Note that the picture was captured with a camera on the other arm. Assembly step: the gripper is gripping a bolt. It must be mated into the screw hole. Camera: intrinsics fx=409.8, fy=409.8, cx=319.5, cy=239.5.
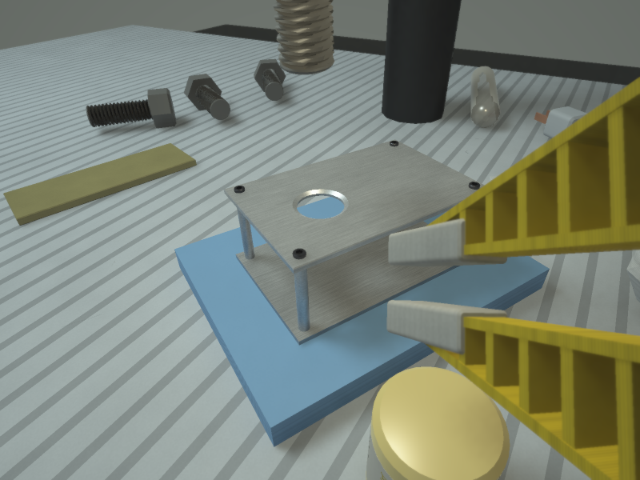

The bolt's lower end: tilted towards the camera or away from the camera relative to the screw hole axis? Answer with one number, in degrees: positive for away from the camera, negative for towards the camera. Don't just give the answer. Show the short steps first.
Lower end at [306, 64]
10 mm back along its center line: [305, 34]
If it were straight, that would be at [305, 33]
The difference has a component of 0.8 px towards the camera
At about 0.57 px/mm, that's 0.8 / 0.57 = 1.4 mm
Its rear end leans asin(1.4 / 10) = 8° that way, so its lower end points away from the camera
Answer: +8
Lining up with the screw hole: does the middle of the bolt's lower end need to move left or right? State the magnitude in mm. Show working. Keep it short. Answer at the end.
Lower end at [306, 64], screw hole at [320, 203]
Gap along the axis ≈ 55.0 mm
Pushed straight in, it lands at [311, 197]
Its miss has a component of 8.6 px left
Scale that way ≈ 2.32 px/mm
Offset = 8.6 / 2.32 = 3.7 mm
Answer: right, 3.7 mm
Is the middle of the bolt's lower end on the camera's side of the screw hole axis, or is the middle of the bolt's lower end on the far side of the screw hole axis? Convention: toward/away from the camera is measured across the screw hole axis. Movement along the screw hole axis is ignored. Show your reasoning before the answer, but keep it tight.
Lower end at [306, 64], screw hole at [320, 203]
Gap along the axis ≈ 55.0 mm
Pushed straight in, it lands at [311, 197]
Its miss has a component of 5.9 px away from the camera
Scale that way ≈ 1.21 px/mm
Offset = 5.9 / 1.21 = 4.9 mm
Answer: far side
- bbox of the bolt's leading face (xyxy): [281, 54, 332, 74]
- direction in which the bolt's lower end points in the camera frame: [0.04, 0.71, 0.70]
